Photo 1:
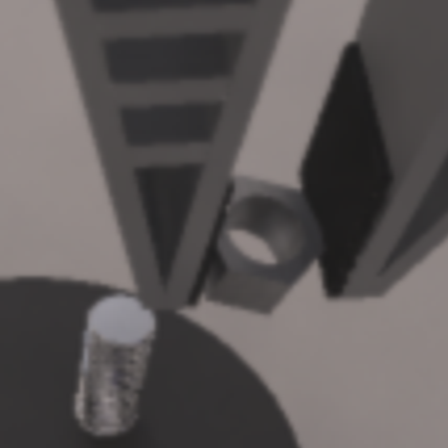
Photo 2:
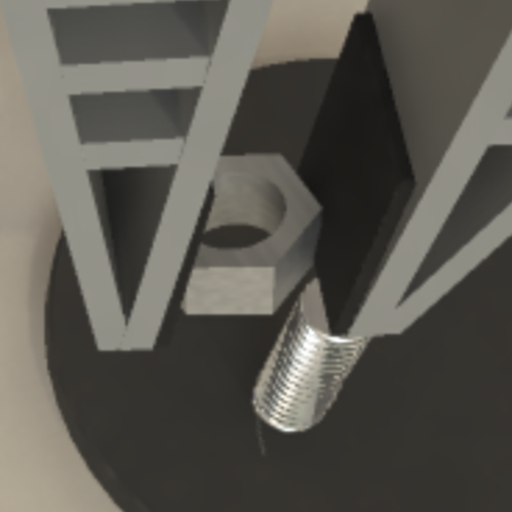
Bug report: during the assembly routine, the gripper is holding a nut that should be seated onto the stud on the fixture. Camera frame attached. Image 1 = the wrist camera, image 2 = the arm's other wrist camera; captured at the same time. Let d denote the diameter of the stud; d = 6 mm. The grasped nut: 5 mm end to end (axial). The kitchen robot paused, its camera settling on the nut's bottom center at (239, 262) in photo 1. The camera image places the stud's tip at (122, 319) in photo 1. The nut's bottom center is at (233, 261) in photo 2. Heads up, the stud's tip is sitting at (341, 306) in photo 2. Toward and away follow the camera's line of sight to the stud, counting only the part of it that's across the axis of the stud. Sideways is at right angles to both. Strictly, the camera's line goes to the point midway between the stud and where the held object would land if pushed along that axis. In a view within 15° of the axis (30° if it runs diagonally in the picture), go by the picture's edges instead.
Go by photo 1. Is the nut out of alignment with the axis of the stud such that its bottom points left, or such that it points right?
left

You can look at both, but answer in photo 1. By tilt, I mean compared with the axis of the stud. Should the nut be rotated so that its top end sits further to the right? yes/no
no

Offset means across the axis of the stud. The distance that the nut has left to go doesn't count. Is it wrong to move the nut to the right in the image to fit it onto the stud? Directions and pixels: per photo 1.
Yes

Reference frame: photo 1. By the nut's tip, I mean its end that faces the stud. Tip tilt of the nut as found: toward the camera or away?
As found, the tip is tilted 6° away from the camera.

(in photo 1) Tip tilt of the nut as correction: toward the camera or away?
As correction, the tip should be tilted 6° toward the camera.

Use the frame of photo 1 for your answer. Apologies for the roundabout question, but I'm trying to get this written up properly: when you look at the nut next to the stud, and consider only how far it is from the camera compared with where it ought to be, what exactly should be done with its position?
Move it closer to the camera

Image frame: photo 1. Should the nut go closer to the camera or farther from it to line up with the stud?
Closer

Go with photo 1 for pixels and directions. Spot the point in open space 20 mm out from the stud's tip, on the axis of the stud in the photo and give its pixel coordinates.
(151, 153)

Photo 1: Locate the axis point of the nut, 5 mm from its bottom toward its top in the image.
(264, 229)

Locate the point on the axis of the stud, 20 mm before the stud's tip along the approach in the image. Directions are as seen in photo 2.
(436, 136)

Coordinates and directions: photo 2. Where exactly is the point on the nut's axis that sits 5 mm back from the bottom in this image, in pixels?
(233, 211)

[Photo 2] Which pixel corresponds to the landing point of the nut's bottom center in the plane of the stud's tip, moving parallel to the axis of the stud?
(211, 312)

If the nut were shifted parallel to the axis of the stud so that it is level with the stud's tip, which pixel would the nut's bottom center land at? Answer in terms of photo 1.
(226, 313)
